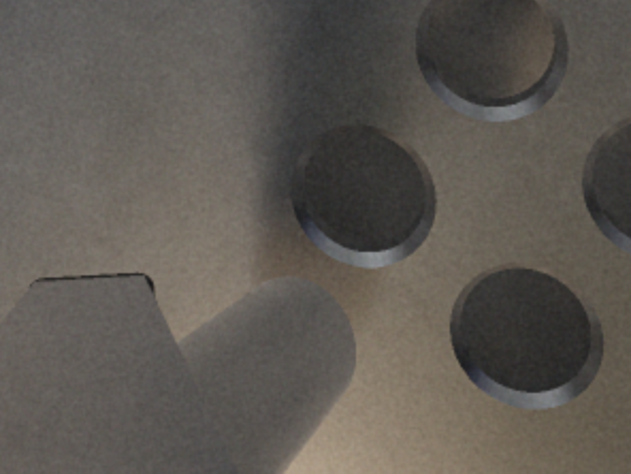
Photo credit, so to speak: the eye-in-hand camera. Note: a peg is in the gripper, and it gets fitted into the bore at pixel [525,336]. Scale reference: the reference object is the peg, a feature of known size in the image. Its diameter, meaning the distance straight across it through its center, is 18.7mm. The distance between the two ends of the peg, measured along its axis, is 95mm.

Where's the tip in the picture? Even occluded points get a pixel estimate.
[293, 346]
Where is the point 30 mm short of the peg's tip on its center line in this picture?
[232, 404]
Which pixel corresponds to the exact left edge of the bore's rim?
[460, 325]
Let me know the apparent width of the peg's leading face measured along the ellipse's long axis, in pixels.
144 px
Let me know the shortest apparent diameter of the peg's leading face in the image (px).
121 px
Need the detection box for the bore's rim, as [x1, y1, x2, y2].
[460, 273, 592, 398]
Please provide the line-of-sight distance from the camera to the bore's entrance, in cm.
20.5 cm
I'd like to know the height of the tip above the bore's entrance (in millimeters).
9.7 mm
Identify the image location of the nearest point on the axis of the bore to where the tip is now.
[530, 374]
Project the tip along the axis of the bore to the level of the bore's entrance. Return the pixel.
[301, 310]
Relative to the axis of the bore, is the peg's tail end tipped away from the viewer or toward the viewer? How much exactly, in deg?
toward, 16.3°
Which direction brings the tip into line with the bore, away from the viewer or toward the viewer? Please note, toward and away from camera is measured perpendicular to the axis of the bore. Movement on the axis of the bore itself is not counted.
toward
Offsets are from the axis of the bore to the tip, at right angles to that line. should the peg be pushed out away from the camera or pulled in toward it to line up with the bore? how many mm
pulled in toward the camera, 1.6 mm
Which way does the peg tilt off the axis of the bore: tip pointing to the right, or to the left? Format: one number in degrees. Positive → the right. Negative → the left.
+8.3
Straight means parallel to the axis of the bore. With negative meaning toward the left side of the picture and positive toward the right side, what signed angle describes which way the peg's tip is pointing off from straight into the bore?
+8.3°
